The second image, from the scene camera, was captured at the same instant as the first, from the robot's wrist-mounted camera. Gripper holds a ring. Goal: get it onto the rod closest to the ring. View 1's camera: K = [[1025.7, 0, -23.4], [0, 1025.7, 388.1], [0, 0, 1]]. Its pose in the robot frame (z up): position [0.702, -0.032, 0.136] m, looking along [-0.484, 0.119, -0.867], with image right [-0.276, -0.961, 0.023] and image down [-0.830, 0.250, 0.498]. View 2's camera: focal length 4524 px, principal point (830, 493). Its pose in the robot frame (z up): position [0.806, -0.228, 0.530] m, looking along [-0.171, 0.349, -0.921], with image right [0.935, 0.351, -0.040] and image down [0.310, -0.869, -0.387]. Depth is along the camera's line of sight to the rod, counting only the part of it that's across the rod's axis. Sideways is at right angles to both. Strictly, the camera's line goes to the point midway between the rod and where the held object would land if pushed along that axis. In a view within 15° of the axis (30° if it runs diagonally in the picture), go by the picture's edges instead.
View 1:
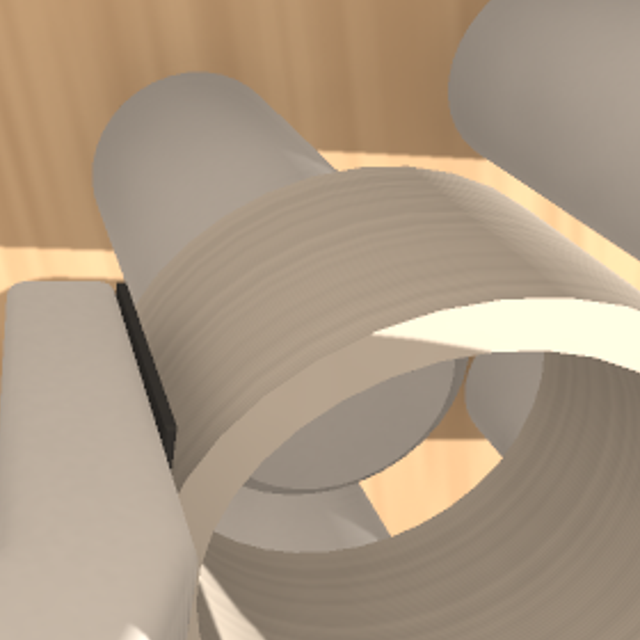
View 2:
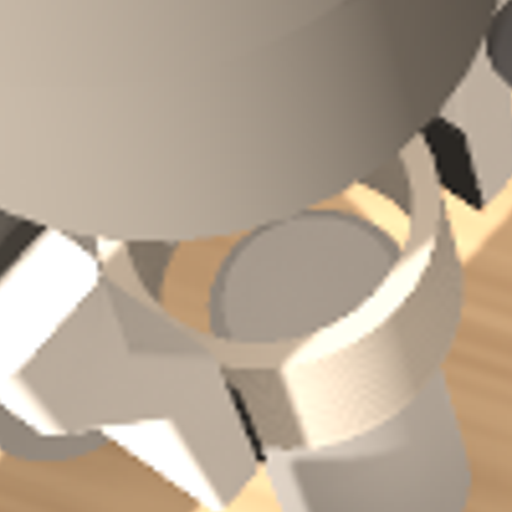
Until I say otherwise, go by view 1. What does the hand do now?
It's lined up and straight, so guide it straight on.

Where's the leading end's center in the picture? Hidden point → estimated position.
(339, 396)

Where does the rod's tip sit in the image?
(326, 385)

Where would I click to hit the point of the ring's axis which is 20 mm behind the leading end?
(443, 559)

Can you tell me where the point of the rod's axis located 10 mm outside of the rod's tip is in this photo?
(371, 455)

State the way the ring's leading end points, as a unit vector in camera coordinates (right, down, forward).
[-0.02, -0.50, 0.86]

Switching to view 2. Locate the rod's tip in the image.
(310, 295)

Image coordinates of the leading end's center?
(298, 298)

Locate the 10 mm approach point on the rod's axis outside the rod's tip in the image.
(297, 257)

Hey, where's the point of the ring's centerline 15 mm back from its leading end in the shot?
(277, 239)

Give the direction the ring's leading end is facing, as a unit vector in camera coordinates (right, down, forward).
[0.04, 0.39, 0.92]

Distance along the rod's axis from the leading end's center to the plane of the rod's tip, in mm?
0.3 mm

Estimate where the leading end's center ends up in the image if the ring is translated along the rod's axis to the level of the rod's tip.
(298, 299)

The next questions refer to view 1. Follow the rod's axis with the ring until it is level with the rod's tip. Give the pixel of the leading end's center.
(338, 394)
